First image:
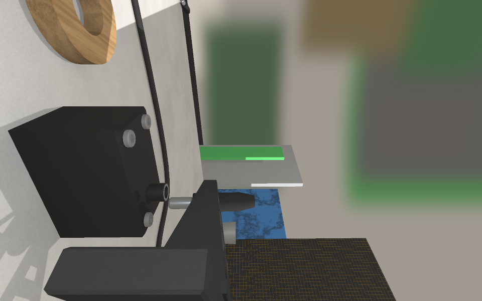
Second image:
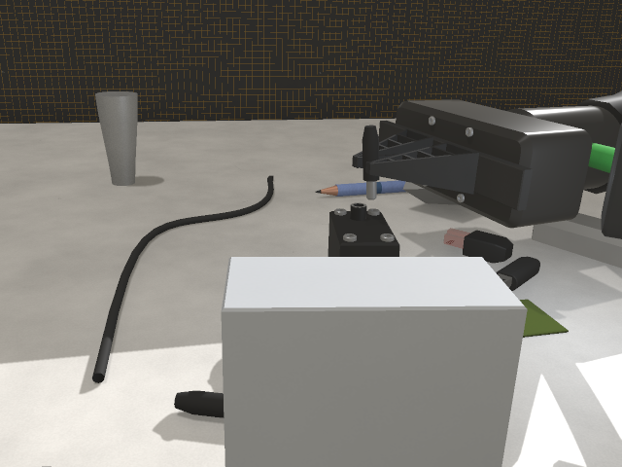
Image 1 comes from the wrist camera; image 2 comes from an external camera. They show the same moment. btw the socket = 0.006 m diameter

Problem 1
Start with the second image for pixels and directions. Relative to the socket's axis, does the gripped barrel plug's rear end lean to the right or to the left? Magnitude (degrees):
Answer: 4° left
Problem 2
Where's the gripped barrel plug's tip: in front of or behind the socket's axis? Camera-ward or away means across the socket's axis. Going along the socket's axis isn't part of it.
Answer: Behind
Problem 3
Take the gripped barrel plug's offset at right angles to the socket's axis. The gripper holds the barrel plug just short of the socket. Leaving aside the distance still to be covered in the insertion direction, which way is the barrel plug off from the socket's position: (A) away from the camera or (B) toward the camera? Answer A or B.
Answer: A
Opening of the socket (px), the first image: [166, 192]
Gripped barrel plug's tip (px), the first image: [169, 203]
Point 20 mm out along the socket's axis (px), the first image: [207, 192]
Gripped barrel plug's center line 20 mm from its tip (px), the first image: [212, 202]
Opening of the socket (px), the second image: [358, 205]
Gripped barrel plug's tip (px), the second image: [371, 199]
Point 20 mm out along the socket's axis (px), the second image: [360, 169]
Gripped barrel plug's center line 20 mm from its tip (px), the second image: [370, 163]
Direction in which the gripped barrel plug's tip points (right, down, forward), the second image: [0.05, 0.95, 0.32]
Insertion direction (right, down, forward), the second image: [-0.03, 0.94, 0.34]
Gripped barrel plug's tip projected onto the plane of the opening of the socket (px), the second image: [371, 204]
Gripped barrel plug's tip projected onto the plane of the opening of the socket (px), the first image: [162, 203]
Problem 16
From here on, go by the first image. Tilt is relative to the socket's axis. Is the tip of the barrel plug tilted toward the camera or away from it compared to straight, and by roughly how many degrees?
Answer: Toward the camera, 4°
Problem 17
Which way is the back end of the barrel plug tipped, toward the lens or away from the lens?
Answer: Away from the lens
